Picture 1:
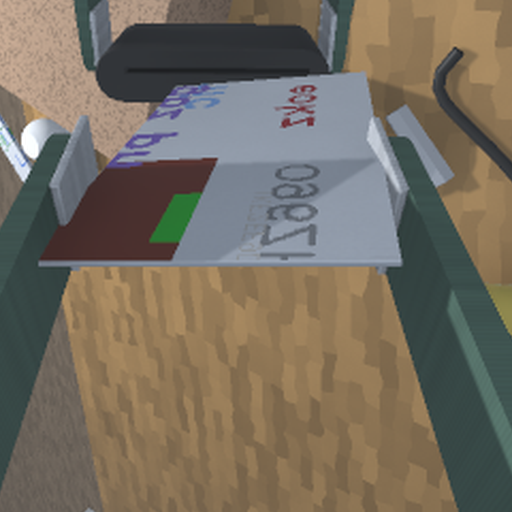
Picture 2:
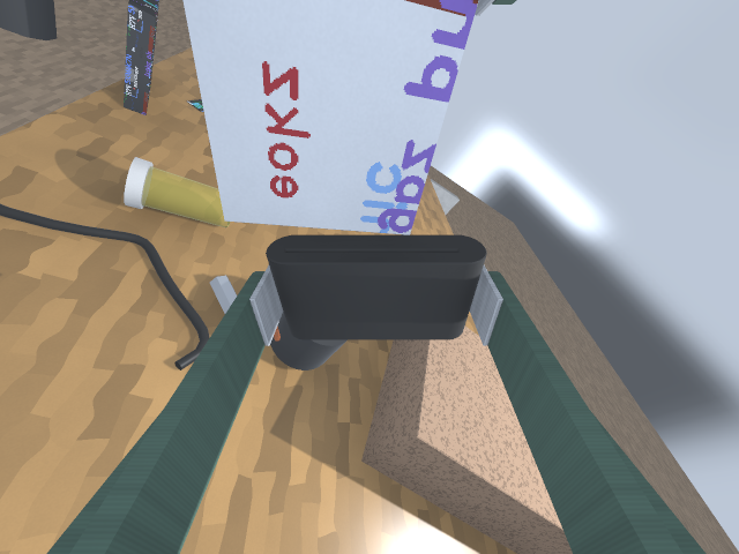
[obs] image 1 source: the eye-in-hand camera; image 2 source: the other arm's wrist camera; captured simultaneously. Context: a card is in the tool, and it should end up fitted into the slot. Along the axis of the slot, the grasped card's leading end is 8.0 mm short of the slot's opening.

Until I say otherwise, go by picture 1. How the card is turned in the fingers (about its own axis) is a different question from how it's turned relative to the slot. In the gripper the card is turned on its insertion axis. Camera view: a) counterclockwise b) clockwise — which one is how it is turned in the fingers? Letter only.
a
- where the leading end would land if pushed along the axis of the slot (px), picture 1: (265, 72)
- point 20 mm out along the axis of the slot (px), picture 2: (371, 189)
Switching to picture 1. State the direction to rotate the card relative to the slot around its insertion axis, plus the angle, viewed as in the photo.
clockwise, 8°
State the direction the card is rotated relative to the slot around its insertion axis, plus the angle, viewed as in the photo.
counterclockwise, 8°
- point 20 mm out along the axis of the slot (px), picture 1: (215, 92)
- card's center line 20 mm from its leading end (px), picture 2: (328, 160)
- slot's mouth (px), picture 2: (371, 250)
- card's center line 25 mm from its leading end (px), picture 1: (255, 111)
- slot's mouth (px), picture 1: (217, 71)
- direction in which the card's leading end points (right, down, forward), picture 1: [0.18, -0.41, 0.89]
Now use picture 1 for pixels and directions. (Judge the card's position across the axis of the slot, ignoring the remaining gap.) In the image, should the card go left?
Yes
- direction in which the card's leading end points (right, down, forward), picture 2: [-0.17, 0.75, 0.64]
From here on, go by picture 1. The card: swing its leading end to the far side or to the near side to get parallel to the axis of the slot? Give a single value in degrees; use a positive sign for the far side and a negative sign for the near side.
-1
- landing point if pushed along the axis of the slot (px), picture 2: (326, 250)
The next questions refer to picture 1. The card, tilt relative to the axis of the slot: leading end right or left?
right
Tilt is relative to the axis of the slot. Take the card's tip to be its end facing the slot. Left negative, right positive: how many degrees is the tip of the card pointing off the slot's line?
10°
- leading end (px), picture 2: (323, 228)
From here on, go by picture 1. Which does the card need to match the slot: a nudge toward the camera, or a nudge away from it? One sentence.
It needs a nudge toward the camera.
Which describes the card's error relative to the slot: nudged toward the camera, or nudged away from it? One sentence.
It's nudged away from the camera.
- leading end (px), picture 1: (267, 80)
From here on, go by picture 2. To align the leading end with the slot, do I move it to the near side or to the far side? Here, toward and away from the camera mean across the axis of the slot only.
near side
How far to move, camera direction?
2.0 mm toward the camera.
